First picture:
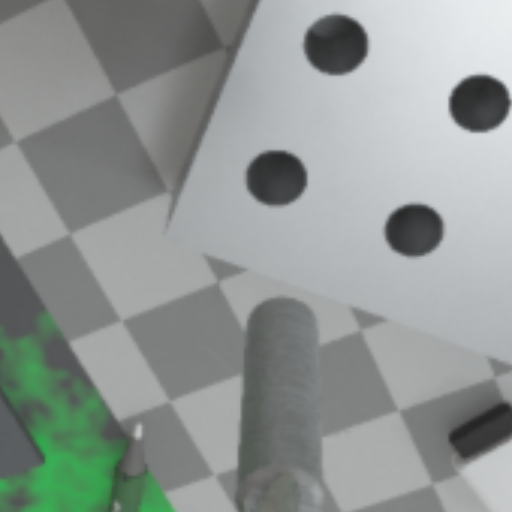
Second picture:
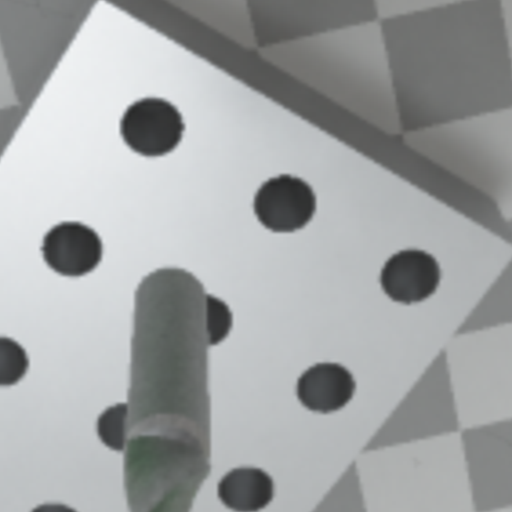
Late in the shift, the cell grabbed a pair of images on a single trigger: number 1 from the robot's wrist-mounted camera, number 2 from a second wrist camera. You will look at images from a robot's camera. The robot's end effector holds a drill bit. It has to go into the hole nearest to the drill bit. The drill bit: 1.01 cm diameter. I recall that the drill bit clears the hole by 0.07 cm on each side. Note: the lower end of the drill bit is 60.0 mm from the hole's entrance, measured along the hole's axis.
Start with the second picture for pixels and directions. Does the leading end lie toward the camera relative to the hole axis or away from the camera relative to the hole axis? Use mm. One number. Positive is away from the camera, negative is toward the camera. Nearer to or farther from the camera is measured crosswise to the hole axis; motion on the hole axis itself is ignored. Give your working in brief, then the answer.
The second picture: leading end at (170, 295), hole at (151, 127)
The first picture: leading end at (282, 324), hole at (276, 178)
Let g be the gap along the axis, d the offset away from the second picture's camera, and s the offset to the right in the second picture
s ≈ 4.0 mm
In the second picture it looks 23.2 mm out along the axis: 0.35 g + 0.94 d - 0.02 s = 23.2
In the first picture it looks 20.3 mm out along the axis: 0.4 g - 0.15 d - 0.9 s = 20.3
Solving: g = 60.6 mm, d = 2.2 mm
Final answer: 2.2
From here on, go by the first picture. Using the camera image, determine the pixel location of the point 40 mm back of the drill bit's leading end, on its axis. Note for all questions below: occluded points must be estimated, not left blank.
(279, 507)
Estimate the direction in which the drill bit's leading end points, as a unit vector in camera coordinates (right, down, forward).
[-0.01, -0.62, 0.78]
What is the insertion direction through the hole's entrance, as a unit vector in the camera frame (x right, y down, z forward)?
[-0.01, -0.62, 0.78]
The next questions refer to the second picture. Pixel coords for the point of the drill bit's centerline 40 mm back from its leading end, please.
(167, 456)
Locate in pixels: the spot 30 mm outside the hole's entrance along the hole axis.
(147, 194)
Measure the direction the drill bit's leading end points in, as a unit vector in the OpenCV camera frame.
[0.00, -0.36, 0.93]
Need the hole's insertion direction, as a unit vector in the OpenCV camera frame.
[0.00, -0.36, 0.93]
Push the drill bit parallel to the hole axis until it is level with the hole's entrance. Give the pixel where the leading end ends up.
(173, 139)
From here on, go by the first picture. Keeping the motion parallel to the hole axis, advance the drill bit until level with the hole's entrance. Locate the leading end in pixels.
(285, 157)
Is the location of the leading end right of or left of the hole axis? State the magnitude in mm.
Right, 1.5 mm
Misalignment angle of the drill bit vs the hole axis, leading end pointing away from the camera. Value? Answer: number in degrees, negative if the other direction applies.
0
